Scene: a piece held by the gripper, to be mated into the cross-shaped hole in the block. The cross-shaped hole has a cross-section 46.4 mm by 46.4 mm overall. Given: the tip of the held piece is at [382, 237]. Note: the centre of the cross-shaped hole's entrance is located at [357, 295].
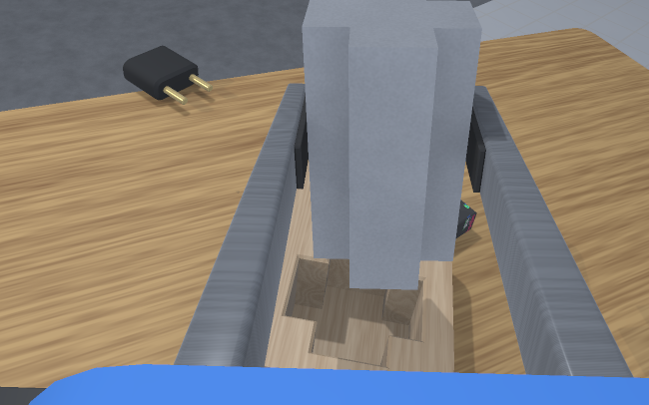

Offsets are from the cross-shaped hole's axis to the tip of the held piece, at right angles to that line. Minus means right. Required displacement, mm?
3.8 mm
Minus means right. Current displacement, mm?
-3.8 mm
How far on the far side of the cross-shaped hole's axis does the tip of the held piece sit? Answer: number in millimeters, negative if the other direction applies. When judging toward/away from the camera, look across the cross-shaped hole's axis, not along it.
-1.4
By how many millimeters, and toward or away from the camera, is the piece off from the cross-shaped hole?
1.4 mm toward the camera.
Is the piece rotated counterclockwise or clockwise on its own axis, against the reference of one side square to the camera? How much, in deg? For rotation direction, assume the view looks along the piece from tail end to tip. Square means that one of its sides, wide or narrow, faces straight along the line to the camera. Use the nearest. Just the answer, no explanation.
2° counterclockwise
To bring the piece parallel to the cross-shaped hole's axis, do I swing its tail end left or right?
right
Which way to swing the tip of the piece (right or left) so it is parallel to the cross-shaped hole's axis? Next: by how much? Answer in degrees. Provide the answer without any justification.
8° left
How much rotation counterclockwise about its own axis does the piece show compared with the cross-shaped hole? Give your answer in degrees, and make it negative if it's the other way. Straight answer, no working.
5
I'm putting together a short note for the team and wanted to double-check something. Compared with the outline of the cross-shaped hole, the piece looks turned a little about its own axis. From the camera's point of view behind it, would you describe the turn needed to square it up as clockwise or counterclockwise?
Clockwise
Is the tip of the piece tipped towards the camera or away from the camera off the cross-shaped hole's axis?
towards
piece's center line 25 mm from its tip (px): [384, 172]
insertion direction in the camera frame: [-0.12, 0.79, 0.60]
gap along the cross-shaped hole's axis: 33.9 mm
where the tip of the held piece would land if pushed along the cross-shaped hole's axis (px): [367, 301]
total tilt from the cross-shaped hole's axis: 10°
